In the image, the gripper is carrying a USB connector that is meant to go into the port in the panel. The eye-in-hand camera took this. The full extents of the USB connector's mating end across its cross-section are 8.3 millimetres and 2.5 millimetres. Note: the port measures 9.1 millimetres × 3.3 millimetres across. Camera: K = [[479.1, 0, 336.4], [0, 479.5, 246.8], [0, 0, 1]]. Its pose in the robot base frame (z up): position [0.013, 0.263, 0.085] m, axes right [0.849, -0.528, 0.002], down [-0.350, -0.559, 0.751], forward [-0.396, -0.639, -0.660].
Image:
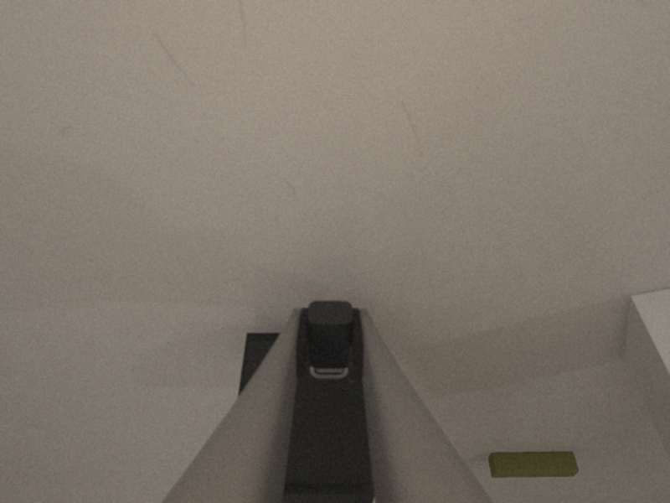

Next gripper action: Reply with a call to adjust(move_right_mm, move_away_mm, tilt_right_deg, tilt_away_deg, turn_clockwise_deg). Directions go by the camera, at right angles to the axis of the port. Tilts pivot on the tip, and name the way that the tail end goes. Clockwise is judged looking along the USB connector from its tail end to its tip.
adjust(-0.2, -0.1, 0, 0, 0)
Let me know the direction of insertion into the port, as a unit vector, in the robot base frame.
[-0.54, -0.84, 0.00]
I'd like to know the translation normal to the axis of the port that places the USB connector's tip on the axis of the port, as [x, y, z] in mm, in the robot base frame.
[-0.2, 0.1, 0.1]
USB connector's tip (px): (329,369)
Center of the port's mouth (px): (329,369)
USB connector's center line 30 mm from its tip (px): (330,313)
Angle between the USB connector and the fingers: 56°
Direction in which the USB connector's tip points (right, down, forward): [-0.01, 0.66, 0.75]
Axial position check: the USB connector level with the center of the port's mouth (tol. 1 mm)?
Yes
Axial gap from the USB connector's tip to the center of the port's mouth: 0.2 mm
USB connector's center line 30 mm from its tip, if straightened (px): (330,313)
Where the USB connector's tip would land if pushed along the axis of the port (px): (329,369)
